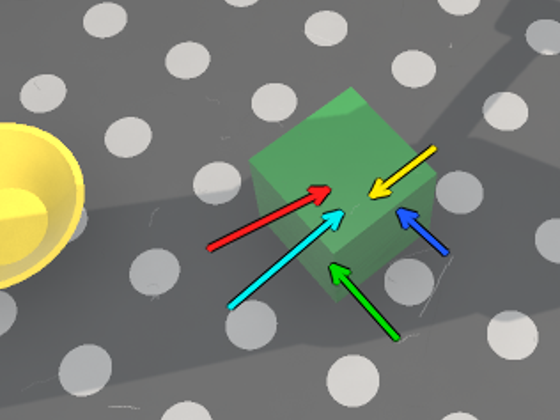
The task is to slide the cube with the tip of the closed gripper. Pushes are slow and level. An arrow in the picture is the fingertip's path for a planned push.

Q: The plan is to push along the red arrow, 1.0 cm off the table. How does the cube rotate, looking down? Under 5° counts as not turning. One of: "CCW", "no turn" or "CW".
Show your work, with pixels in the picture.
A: The push goes from (209, 248) to (326, 189).
In the picture, it goes mostly right.
The center of mass is at (343, 196). Projected to the push's height, it's at (344, 213).
The push's line passes above the center of mass.
Pushing right, above the center of mass, turns it clockwise.
Answer: CW
